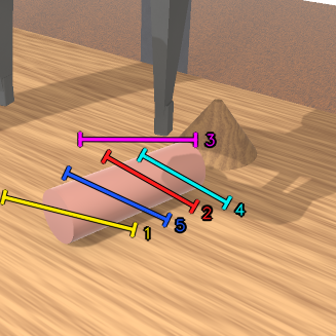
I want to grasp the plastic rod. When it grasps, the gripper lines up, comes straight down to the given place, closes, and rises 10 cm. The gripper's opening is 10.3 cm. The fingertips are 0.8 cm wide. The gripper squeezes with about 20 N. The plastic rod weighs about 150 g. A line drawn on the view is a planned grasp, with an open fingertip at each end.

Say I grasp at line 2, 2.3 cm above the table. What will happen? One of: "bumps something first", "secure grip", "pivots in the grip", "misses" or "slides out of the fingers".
secure grip
